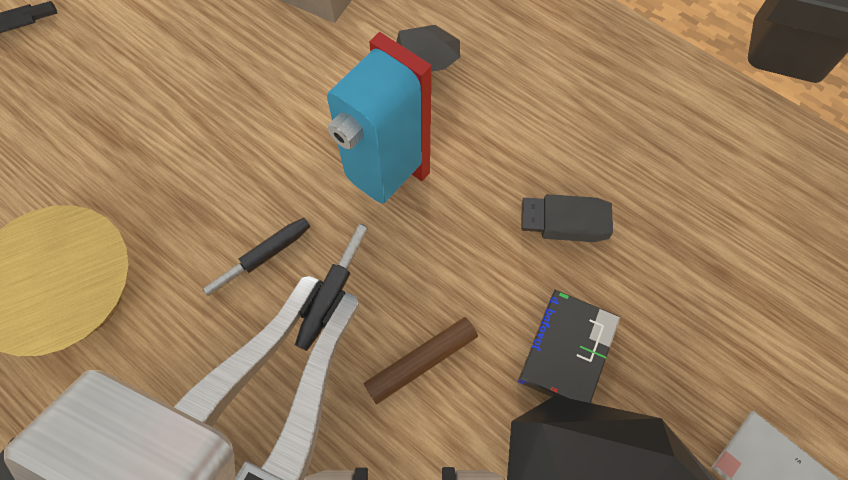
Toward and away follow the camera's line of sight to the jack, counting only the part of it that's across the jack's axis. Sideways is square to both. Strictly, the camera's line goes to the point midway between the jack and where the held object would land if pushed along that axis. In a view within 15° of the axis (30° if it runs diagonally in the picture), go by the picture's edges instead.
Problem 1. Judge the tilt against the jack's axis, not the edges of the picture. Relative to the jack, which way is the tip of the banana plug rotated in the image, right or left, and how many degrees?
Left, 15 degrees
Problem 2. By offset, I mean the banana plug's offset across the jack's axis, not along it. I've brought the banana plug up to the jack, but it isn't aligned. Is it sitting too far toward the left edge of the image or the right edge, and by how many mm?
The right edge, 27 mm
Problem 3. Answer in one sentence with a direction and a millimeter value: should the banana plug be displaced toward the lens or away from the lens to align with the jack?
It should be displaced 20 mm toward the lens.
